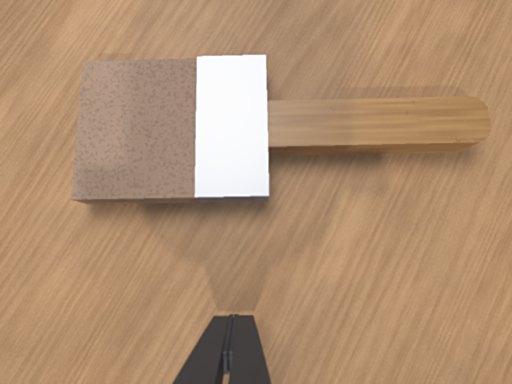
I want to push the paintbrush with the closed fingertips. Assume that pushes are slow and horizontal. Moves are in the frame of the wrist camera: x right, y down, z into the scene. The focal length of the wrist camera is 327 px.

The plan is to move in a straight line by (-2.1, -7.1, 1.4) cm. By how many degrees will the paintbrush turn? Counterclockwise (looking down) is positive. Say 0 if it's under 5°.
-20
